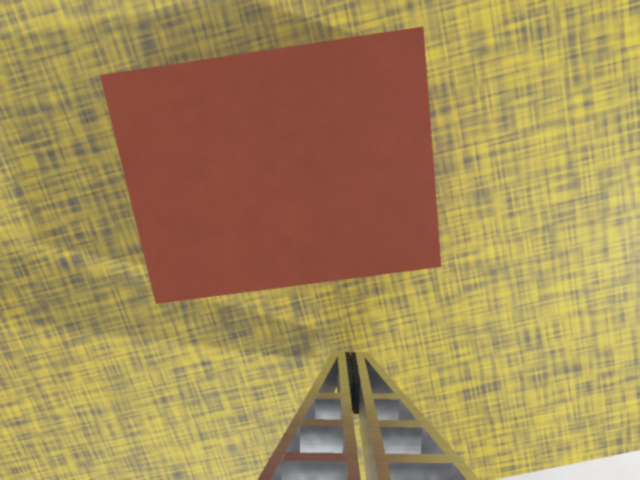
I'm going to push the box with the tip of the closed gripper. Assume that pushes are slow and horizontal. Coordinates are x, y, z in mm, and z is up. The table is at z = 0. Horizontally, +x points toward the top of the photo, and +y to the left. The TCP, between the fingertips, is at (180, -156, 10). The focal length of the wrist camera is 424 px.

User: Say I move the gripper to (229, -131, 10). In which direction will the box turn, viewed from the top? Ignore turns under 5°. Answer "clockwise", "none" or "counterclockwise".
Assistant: clockwise
